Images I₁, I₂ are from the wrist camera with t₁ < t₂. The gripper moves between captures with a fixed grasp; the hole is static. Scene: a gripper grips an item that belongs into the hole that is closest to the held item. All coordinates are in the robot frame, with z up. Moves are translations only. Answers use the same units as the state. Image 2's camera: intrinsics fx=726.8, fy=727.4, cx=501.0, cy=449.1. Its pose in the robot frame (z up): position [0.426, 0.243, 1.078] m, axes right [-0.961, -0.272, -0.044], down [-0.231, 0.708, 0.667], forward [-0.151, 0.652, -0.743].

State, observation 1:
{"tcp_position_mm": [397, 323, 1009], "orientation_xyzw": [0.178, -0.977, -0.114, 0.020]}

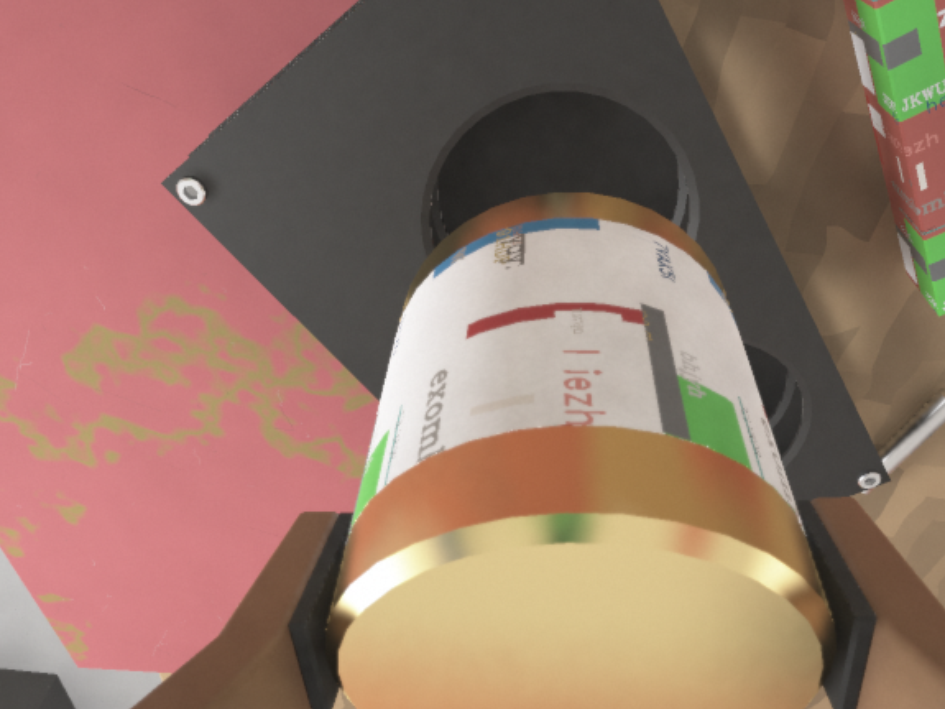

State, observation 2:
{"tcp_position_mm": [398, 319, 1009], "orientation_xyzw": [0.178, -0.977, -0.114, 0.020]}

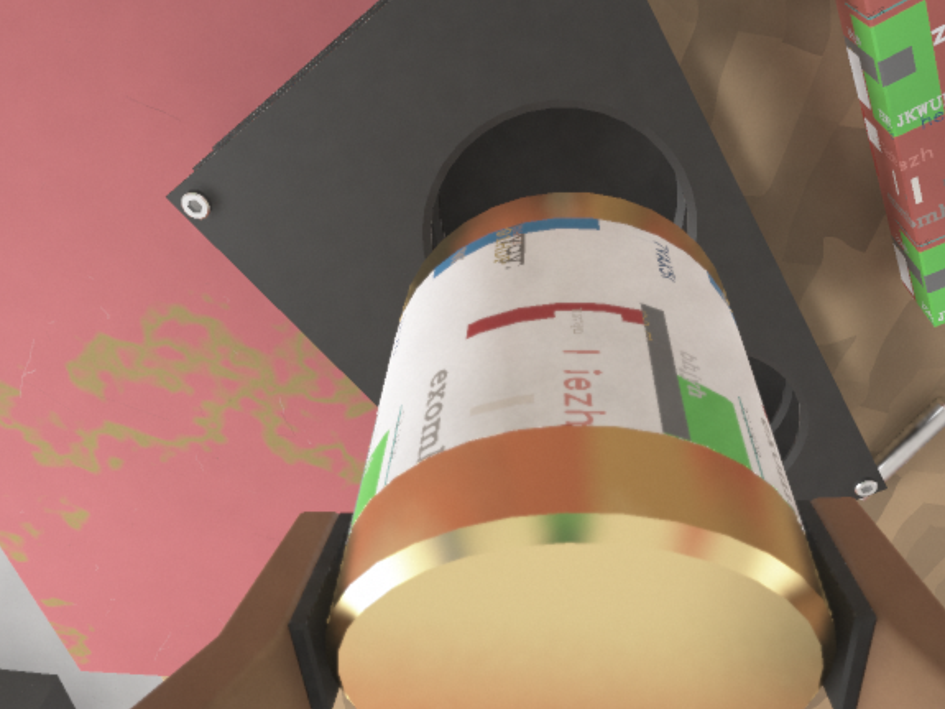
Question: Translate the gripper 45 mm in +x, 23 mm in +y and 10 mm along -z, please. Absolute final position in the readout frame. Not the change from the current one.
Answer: [443, 342, 999]
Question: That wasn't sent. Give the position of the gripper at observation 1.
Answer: [397, 323, 1009]
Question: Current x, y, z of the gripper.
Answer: [398, 319, 1009]
